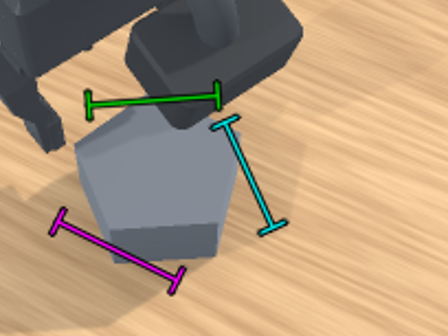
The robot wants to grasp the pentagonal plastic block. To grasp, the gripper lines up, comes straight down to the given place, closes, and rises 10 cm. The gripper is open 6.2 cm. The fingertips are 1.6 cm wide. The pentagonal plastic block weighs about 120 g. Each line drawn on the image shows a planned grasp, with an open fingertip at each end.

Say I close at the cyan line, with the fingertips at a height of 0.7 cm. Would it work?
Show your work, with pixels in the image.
Open fingertips: [224, 122] and [272, 227]
Way in: clear.
The fingers overlap it by 2.8 cm from their tips.
They only catch its edge, so the first finger pushes it aside.
Answer: No
